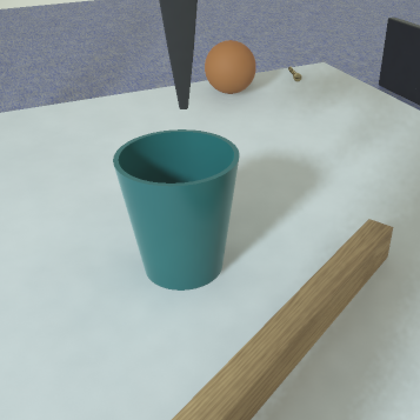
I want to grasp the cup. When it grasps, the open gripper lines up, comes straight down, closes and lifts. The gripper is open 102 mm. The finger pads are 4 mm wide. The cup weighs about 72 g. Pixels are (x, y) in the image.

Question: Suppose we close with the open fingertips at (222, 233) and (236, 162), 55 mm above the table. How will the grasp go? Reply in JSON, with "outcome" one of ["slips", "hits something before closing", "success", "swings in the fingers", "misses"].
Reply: {"outcome": "slips"}
